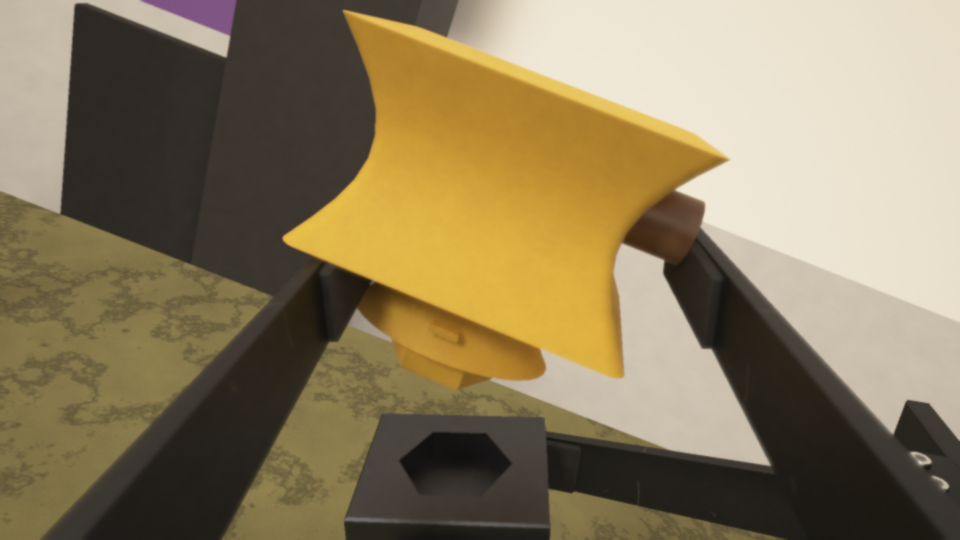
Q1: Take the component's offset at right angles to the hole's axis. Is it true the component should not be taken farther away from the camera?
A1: Yes
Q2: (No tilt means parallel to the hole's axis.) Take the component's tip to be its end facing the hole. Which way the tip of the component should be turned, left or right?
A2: It should be turned to the right.
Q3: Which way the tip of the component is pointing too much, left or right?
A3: It points too much to the left.
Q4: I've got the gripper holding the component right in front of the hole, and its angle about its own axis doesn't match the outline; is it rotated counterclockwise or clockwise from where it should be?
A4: It's rotated 7° clockwise from where it should be.
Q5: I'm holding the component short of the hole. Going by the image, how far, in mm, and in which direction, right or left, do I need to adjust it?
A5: 2 mm, right
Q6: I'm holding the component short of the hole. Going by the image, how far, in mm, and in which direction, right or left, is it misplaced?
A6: 2 mm, left
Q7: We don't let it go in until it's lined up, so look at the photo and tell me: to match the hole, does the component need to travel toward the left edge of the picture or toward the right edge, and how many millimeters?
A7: Toward the right edge, 2 mm
